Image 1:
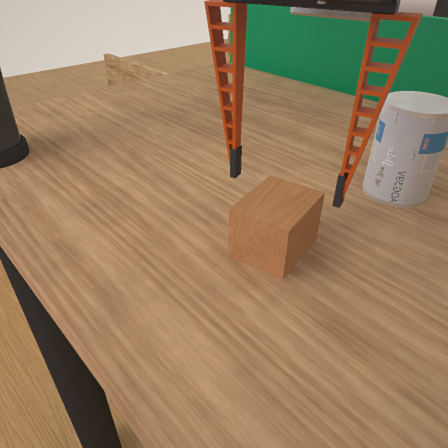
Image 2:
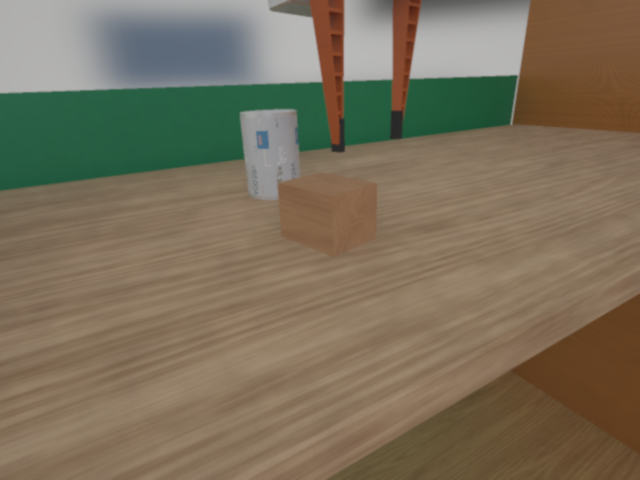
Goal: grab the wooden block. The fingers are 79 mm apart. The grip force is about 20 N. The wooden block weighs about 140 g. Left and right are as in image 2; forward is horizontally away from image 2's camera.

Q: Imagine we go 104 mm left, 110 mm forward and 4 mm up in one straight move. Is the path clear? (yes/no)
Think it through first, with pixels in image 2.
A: Path of the gripper's tip: [369, 144] to [266, 130]
Height above the table: 90 mm to 94 mm
Nothing is in the way.
Answer: yes
